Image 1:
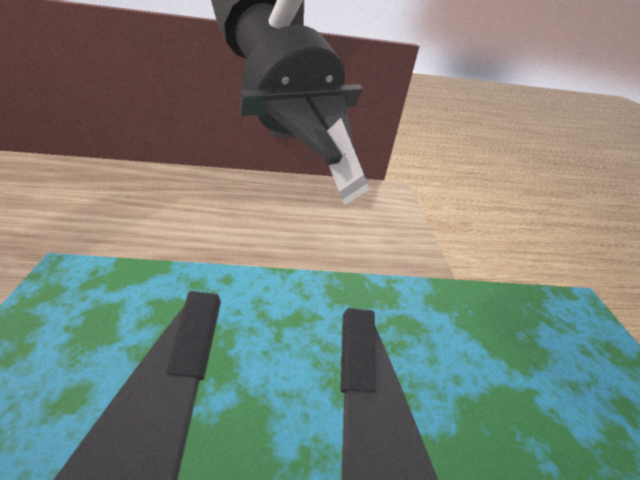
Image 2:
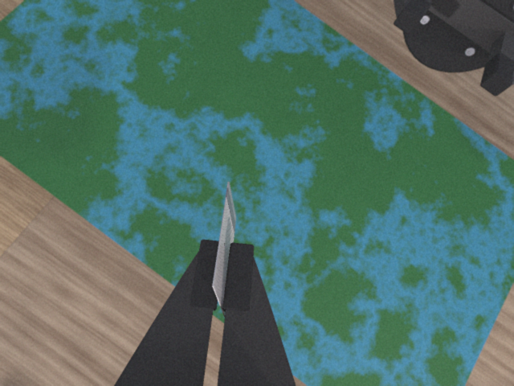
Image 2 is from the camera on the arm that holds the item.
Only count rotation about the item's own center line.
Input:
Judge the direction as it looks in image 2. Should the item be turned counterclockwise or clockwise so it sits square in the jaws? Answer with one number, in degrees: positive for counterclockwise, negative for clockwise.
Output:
-13

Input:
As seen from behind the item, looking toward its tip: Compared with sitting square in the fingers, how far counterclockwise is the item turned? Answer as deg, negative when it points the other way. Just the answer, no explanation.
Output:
13

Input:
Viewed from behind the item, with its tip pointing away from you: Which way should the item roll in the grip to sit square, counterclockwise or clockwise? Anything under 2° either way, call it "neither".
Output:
clockwise

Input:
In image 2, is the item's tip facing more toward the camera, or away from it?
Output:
away

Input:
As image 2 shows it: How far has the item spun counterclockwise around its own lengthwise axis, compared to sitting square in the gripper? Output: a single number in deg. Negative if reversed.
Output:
13
